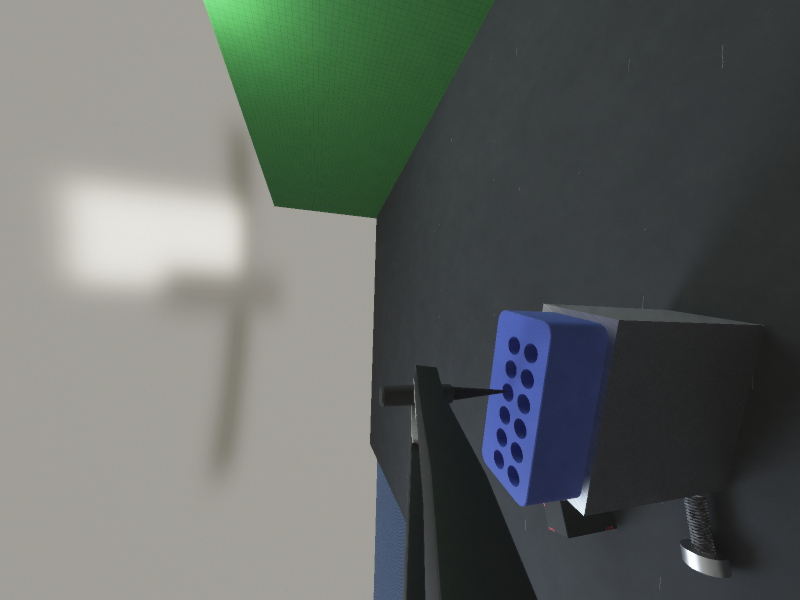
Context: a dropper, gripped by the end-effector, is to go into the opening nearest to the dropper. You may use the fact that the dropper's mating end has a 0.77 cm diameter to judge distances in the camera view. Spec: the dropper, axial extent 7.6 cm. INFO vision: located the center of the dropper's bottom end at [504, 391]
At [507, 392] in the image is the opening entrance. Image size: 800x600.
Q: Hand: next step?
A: It's lined up and straight, so guide it straight in.
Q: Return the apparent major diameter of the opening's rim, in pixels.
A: 19
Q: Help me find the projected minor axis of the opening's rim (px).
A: 11
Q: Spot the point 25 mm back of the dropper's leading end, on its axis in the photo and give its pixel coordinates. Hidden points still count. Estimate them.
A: [467, 392]
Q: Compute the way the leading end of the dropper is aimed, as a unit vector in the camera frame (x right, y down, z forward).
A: [0.96, 0.05, 0.27]
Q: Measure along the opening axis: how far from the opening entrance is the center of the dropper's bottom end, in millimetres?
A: 2 mm
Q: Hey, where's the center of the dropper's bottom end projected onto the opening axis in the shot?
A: [505, 392]
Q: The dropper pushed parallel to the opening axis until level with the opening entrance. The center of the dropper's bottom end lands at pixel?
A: [507, 391]
